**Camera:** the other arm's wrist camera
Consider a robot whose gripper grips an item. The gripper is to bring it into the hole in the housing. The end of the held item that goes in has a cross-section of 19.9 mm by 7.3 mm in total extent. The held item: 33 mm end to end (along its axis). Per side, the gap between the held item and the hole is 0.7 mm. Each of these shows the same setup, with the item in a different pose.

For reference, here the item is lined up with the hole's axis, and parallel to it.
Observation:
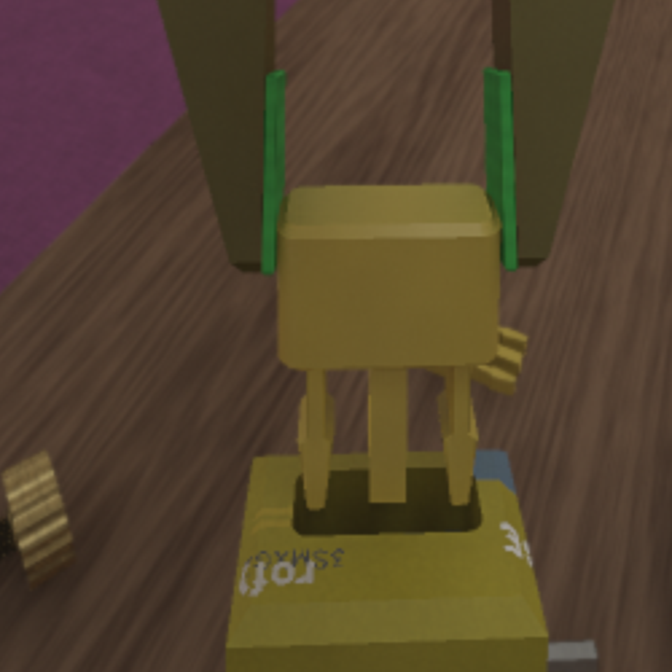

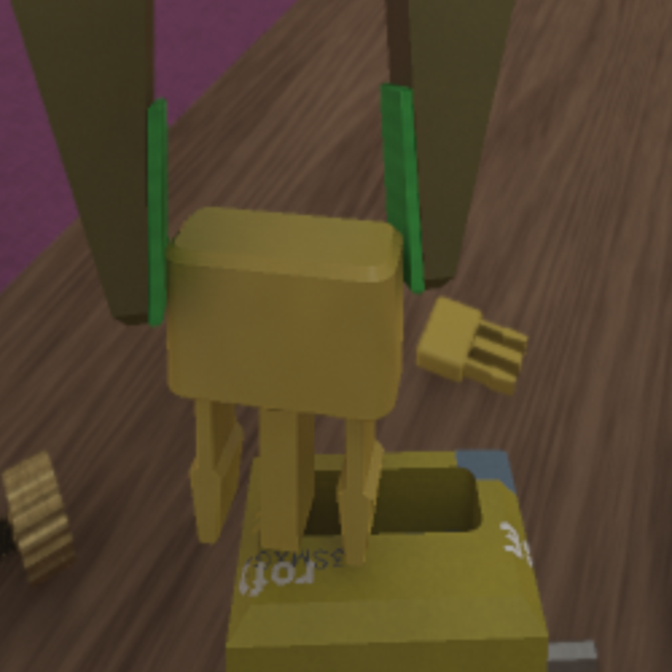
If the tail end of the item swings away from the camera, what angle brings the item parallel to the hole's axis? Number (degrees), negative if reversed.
0
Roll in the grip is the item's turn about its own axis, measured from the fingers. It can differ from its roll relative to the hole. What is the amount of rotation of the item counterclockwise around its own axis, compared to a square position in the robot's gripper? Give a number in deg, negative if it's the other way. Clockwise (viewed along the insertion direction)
-21
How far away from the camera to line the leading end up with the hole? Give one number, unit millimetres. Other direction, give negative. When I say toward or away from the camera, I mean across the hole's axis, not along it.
4.5
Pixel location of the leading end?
(288, 523)

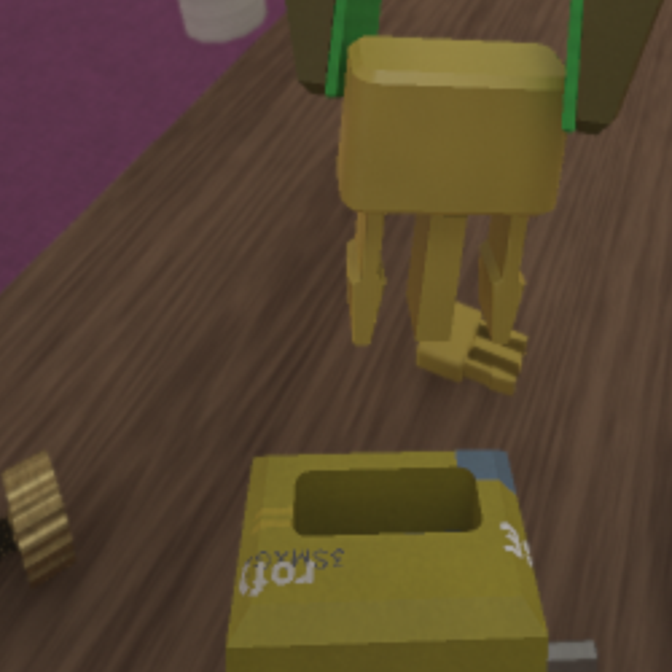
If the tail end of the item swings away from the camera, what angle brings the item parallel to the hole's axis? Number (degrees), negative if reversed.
6
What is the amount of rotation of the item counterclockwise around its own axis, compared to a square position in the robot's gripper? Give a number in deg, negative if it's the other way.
26
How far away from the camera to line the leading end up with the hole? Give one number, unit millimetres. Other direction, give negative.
-4.1
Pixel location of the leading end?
(426, 320)

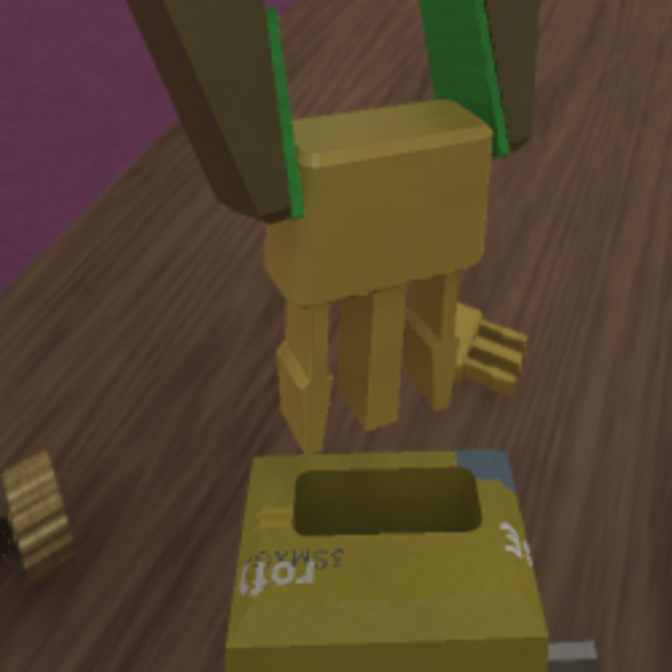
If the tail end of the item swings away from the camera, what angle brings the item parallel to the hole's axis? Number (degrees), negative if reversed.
-1
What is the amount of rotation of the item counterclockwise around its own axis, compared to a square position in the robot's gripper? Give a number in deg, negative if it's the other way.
-4
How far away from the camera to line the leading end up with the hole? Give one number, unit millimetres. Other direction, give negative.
0.0
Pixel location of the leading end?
(366, 407)

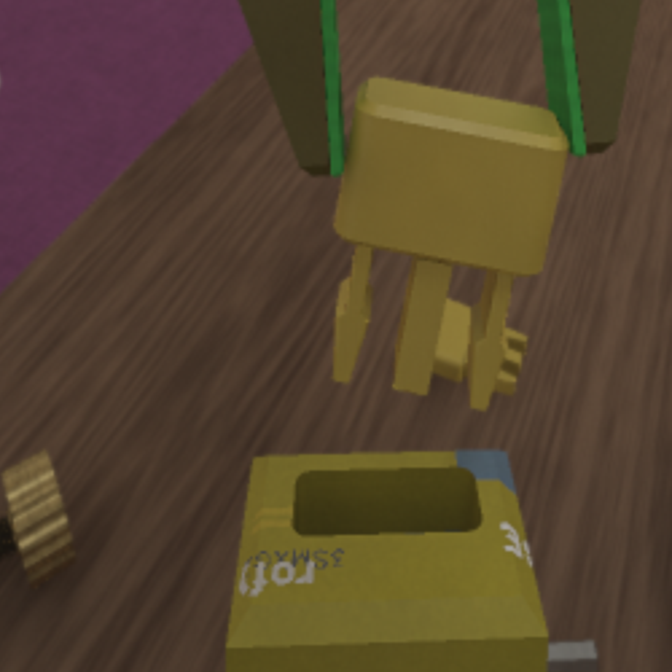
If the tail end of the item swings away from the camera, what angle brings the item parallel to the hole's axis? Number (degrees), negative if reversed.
0
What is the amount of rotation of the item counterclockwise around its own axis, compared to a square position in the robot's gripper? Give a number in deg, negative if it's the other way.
-5
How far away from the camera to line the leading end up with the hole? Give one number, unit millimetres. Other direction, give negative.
-4.4
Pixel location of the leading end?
(410, 373)

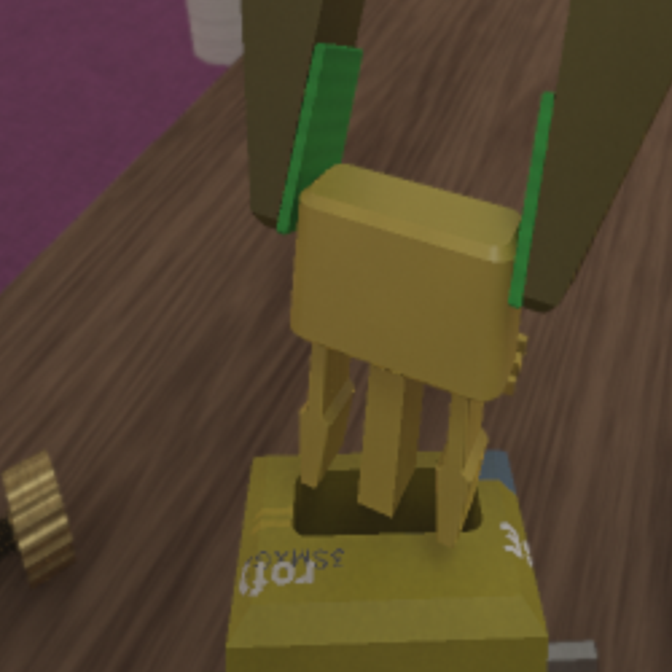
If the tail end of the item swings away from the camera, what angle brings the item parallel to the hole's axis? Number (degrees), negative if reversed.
-1
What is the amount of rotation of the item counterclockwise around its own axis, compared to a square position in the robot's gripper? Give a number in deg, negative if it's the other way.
0
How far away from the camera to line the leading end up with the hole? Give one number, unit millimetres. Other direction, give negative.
3.3
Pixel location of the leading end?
(387, 488)

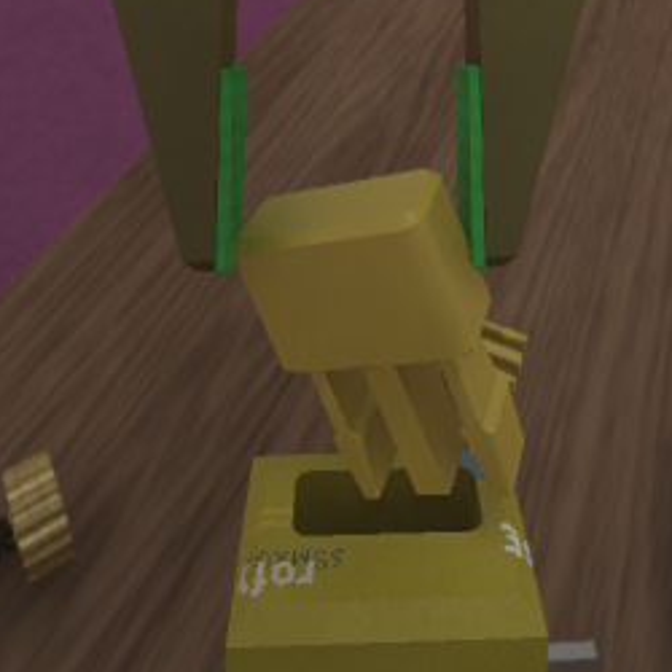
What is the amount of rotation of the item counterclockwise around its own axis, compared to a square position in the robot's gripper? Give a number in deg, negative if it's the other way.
-24
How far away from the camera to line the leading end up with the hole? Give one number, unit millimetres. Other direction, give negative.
1.7
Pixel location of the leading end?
(444, 468)
